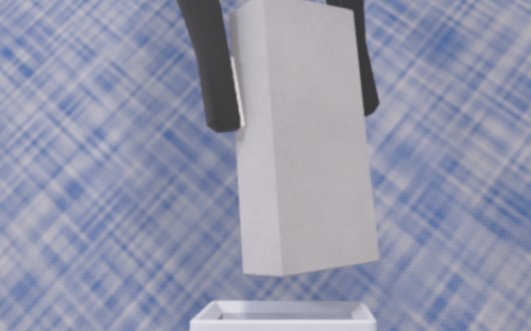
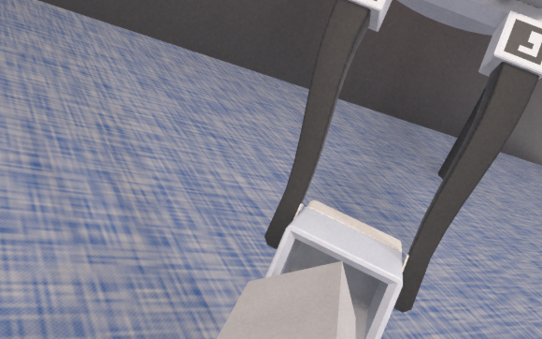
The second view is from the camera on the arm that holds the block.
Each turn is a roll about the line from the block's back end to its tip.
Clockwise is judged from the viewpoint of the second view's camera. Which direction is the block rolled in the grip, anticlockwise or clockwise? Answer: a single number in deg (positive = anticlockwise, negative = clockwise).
13
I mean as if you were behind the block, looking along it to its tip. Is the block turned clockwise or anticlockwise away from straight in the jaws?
anticlockwise
